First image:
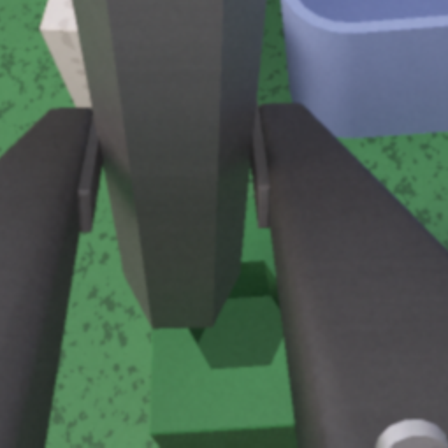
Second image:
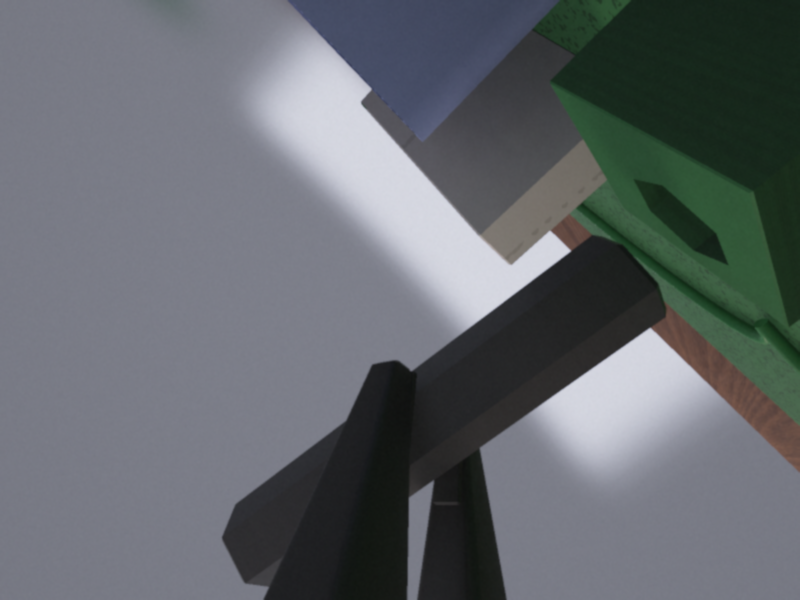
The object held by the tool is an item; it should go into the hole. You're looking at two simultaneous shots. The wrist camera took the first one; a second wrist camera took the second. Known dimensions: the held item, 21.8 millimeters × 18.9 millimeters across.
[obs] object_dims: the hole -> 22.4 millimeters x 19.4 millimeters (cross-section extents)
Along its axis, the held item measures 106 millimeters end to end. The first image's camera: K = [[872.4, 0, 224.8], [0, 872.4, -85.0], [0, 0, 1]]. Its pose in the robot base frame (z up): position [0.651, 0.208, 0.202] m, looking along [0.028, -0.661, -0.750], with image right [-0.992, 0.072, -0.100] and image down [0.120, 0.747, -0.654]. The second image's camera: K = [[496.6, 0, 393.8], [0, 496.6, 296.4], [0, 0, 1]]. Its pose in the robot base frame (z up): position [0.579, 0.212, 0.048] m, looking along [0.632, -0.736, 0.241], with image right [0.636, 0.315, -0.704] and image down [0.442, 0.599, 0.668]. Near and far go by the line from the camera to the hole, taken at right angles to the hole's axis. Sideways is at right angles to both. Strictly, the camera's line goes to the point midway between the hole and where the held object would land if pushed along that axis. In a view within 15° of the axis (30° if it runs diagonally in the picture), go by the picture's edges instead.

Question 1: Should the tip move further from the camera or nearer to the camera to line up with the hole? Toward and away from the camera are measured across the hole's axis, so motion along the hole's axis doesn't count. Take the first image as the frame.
nearer

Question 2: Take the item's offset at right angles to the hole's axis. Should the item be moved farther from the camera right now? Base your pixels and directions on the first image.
No

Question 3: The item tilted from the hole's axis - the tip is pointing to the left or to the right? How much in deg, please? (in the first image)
7° left

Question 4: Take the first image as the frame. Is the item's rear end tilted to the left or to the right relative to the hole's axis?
right

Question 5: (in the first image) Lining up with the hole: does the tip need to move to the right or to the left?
right

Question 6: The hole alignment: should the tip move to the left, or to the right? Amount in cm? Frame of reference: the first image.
0.8 cm right

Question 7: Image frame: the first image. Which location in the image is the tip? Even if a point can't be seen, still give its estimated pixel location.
(182, 276)

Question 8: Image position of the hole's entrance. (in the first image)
(238, 312)

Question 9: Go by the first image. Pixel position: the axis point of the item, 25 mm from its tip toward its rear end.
(180, 224)

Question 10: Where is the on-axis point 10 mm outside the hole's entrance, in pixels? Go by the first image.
(233, 296)

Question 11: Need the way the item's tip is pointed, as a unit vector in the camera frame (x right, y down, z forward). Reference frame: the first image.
[-0.02, 0.66, 0.75]

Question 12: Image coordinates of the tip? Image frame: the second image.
(633, 271)

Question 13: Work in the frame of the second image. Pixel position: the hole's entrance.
(679, 220)

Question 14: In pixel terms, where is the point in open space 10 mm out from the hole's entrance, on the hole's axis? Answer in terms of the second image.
(633, 258)

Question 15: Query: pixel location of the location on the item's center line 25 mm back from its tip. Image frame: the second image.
(532, 344)

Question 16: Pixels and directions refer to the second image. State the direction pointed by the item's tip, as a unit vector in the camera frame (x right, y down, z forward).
[0.77, -0.61, -0.16]

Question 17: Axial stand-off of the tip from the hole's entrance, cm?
1.0 cm

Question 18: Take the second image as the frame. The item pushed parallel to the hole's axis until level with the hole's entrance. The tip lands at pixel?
(676, 235)

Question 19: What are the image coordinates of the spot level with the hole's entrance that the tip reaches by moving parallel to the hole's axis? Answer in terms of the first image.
(189, 294)
